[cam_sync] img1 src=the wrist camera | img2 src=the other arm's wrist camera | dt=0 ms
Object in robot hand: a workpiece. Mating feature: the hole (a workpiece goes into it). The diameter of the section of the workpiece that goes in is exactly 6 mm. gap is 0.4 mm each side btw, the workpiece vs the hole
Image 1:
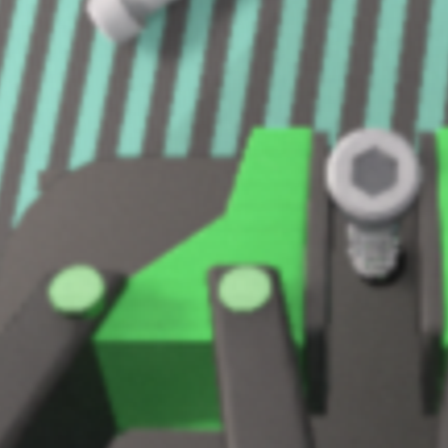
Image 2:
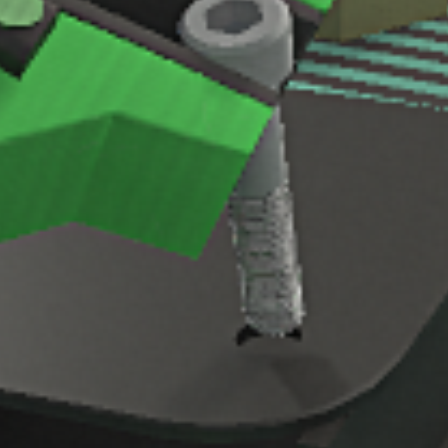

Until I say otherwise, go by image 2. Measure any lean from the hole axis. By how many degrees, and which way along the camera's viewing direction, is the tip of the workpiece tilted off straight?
17° away from the camera
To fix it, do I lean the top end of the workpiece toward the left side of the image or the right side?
Right side
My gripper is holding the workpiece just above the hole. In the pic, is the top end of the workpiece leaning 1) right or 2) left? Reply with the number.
2
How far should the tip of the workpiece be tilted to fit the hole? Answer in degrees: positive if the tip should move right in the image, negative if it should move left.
-3°
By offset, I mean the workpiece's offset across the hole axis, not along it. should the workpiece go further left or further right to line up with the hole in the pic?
further left
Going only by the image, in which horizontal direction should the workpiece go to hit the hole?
Leftward
